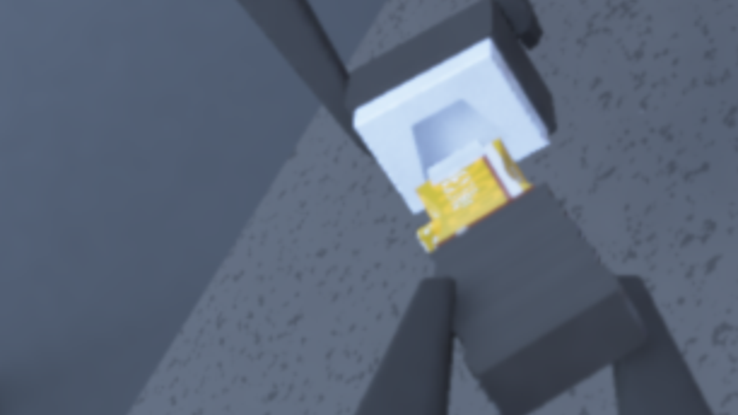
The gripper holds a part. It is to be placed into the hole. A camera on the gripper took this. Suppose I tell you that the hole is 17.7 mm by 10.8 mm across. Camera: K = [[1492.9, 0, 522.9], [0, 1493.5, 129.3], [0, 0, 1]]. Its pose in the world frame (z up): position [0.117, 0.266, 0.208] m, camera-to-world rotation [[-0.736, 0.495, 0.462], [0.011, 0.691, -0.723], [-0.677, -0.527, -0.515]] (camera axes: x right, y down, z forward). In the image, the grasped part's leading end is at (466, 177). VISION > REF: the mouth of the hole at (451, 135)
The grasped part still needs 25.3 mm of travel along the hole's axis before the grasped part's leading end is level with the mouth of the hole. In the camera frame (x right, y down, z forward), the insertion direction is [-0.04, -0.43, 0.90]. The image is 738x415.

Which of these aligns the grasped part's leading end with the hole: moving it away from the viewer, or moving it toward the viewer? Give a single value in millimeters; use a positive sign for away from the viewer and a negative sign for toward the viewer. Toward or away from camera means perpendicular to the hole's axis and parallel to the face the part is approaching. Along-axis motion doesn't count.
4.8
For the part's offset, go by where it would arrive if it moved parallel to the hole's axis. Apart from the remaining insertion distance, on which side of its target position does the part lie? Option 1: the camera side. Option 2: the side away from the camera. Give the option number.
1
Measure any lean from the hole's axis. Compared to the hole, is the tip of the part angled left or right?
Left.
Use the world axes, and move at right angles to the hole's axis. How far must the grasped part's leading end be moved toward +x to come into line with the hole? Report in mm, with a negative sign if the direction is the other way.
4.9
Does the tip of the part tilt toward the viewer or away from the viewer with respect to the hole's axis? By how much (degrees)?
13° away
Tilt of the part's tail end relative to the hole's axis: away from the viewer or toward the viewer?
Toward
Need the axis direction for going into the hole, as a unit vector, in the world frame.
[0.23, -0.95, -0.21]
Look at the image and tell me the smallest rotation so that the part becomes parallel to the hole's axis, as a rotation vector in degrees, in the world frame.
[-5, 2, -14]
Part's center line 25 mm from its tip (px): (488, 218)
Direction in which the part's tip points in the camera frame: [-0.16, -0.21, 0.96]
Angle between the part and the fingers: 12°
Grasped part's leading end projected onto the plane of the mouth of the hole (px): (465, 111)
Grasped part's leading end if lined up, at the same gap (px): (451, 203)
